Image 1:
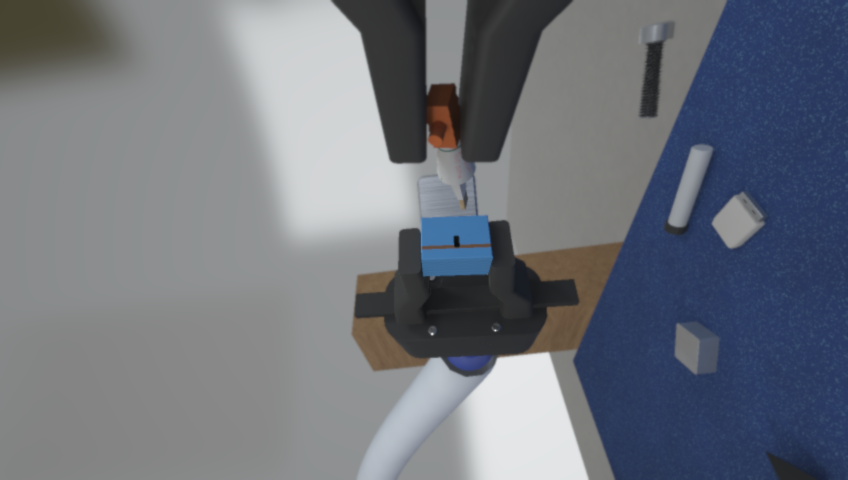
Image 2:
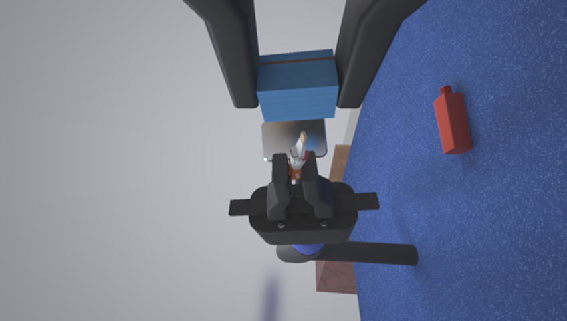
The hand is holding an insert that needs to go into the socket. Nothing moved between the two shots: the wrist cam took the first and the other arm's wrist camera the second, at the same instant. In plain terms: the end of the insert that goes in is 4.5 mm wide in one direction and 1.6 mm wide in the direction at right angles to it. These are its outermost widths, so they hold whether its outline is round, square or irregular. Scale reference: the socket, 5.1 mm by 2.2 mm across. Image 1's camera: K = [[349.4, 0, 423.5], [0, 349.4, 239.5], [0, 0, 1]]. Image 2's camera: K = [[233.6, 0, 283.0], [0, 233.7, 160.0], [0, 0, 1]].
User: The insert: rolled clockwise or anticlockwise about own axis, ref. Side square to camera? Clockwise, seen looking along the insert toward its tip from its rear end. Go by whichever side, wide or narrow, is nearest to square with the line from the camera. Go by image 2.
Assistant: clockwise

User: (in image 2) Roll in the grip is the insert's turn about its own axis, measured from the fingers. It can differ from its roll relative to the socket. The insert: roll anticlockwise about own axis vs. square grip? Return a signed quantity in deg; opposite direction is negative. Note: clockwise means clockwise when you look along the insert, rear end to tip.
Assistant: -15

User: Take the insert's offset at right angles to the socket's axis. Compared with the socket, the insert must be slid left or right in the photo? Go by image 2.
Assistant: Left

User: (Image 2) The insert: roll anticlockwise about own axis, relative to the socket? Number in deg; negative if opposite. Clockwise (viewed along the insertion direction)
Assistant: -15

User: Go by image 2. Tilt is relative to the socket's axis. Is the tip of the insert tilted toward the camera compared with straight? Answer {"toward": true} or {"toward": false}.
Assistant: {"toward": false}

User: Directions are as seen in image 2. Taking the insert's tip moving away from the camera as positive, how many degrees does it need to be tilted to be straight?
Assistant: -2°
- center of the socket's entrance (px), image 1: [456, 241]
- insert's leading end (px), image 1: [464, 203]
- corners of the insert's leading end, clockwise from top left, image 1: [463, 197], [468, 198], [465, 209], [460, 209]
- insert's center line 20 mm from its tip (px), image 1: [454, 161]
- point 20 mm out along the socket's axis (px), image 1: [458, 212]
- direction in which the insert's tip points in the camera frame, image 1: [0.23, 0.49, 0.84]
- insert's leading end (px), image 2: [304, 134]
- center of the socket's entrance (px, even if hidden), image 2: [298, 98]
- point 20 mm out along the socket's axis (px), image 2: [300, 129]
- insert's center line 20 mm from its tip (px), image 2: [298, 156]
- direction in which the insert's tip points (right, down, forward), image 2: [0.09, -0.52, -0.85]
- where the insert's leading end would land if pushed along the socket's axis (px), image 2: [303, 100]
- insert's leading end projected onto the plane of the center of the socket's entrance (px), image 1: [461, 239]

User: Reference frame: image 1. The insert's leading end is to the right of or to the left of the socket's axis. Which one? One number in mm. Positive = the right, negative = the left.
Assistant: 2

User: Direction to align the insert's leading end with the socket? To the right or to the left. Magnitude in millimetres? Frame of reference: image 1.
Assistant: 2 mm left
